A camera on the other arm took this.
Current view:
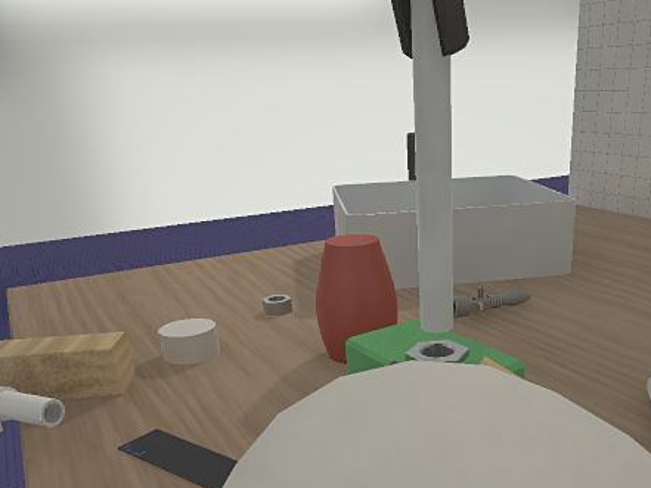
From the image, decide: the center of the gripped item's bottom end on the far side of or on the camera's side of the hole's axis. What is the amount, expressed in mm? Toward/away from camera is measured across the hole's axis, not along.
0.0 mm
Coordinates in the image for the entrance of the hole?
[437, 350]
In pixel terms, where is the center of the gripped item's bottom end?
[436, 326]
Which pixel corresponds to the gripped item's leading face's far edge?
[436, 321]
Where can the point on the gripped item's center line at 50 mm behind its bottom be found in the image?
[434, 198]
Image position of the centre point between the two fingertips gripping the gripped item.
[436, 52]
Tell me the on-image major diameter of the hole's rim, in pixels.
33 px
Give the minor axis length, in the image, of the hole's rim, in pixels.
12 px
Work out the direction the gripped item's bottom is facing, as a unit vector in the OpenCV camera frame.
[0.03, 0.91, 0.41]
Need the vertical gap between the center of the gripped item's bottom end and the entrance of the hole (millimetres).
10.1 mm
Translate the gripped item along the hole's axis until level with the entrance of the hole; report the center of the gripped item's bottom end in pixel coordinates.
[437, 350]
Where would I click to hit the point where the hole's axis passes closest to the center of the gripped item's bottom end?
[436, 326]
